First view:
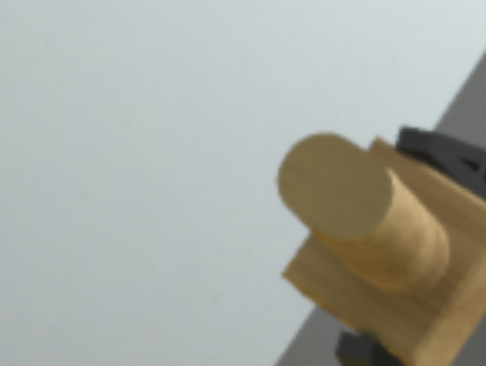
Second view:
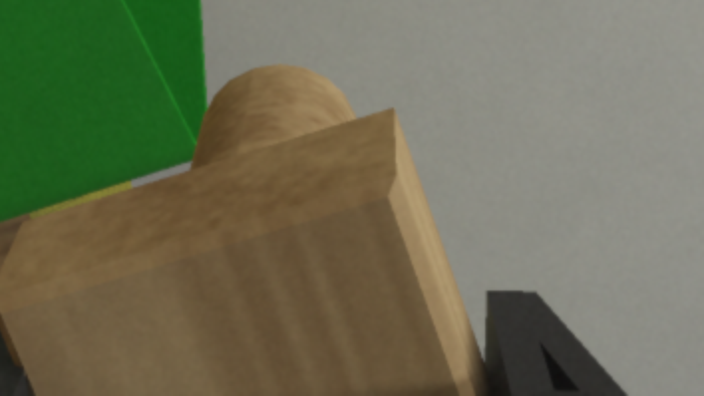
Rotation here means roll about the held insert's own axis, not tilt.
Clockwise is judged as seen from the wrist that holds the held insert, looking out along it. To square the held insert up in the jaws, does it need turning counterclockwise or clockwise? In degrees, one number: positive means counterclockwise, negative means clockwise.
-19
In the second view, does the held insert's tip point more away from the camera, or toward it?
away
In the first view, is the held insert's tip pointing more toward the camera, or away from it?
toward
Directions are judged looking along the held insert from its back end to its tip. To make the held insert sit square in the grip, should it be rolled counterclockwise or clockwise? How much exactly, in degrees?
clockwise, 19°
